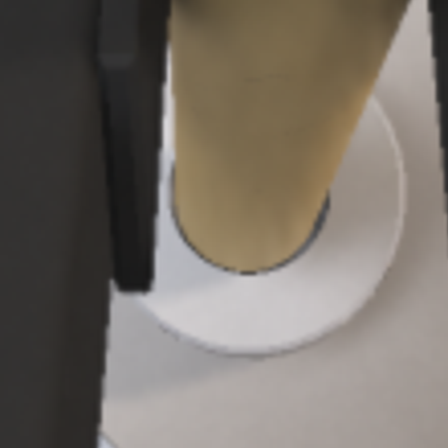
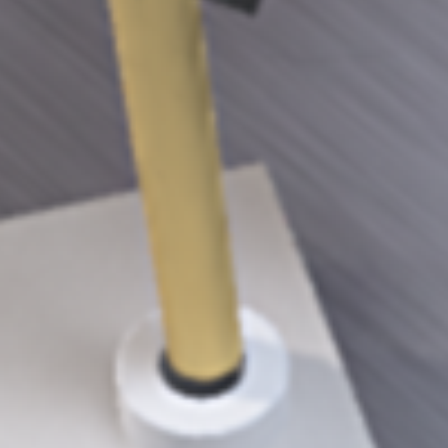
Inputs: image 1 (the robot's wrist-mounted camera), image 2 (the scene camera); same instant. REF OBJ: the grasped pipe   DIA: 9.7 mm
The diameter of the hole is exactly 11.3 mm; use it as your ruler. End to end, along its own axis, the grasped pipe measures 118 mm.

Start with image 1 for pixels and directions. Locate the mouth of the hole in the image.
[249, 190]
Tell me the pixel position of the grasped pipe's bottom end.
[247, 197]
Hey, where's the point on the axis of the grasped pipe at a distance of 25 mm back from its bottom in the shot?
[258, 137]
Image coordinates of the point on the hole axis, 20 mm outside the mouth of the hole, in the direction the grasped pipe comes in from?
[241, 155]
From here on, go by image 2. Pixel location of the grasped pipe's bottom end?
[205, 347]
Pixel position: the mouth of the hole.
[202, 364]
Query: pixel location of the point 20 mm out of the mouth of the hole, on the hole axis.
[197, 263]
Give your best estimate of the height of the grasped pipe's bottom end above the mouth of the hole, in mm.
2.7 mm
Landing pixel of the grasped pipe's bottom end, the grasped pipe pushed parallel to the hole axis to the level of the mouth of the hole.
[206, 360]
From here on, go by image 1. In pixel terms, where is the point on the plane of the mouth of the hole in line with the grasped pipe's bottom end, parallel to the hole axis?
[248, 201]
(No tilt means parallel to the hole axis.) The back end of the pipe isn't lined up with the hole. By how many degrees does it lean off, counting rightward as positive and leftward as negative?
+3°
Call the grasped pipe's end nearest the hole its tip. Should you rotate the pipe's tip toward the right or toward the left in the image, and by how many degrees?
Toward the right, 3°
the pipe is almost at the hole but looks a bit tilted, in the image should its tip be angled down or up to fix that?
its tip should be angled up.
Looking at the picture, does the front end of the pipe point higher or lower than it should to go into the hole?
lower
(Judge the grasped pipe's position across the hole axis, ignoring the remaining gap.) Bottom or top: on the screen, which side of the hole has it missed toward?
bottom
